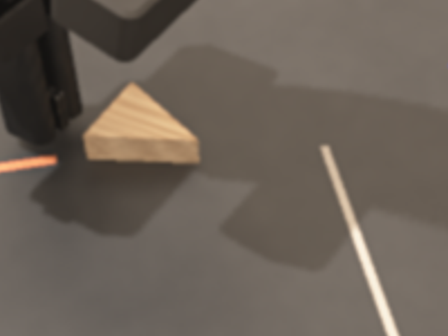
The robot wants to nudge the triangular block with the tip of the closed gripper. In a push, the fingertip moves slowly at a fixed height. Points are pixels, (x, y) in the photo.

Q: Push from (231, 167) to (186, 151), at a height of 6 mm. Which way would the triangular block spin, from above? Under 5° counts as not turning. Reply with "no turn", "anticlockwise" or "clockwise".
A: no turn

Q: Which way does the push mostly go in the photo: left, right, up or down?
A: left
